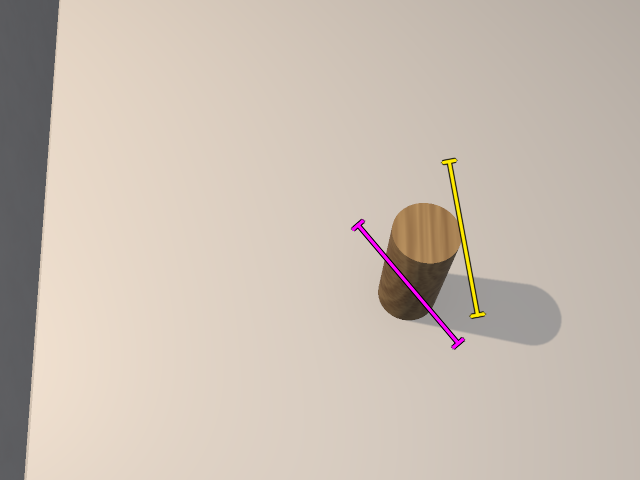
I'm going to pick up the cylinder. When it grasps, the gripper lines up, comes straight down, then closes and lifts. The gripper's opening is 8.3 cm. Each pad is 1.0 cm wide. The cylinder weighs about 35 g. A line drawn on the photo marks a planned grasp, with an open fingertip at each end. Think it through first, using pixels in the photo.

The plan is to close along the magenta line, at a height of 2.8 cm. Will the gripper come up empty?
Open fingertips: [358, 225] and [458, 343]
Way in: clear.
The fingers overlap it by 4.2 cm from their tips.
Width at the pads: 3.2 cm
Once gripped, the pads press on it about 5° from head-on.
Weight: about 35 g
Center of mass: [415, 265], 0.7 cm horizontally from the middle of where it's gripped
The pads can hold that.
Answer: No.
